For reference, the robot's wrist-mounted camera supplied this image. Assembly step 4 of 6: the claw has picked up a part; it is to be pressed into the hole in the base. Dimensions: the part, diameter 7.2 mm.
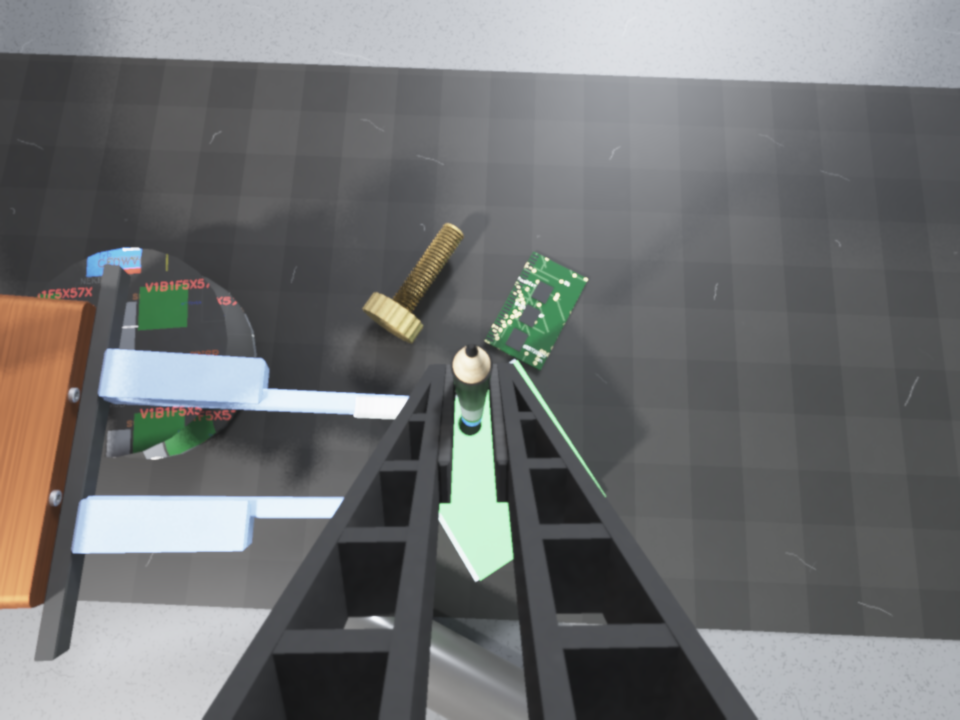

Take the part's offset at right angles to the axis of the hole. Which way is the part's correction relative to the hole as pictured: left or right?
Left

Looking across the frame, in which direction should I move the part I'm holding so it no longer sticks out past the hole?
To the left.

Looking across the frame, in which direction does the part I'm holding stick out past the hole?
To the right.
